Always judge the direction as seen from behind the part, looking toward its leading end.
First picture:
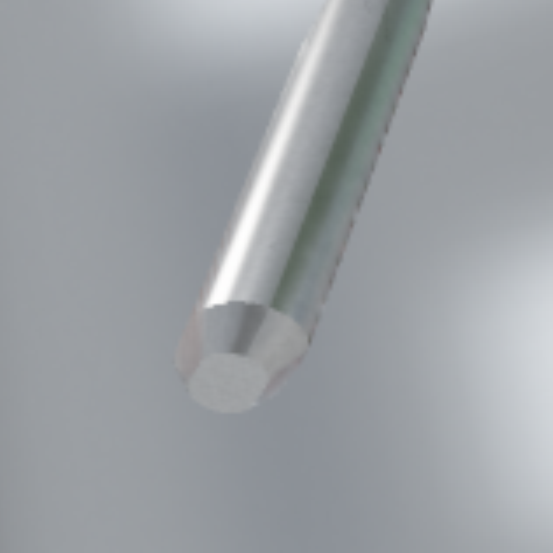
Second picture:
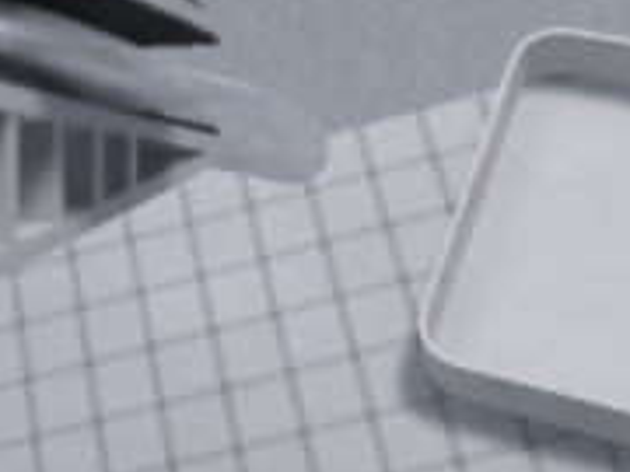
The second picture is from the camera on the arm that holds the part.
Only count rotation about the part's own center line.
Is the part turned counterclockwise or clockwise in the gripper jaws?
clockwise
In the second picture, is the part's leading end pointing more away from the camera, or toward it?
away
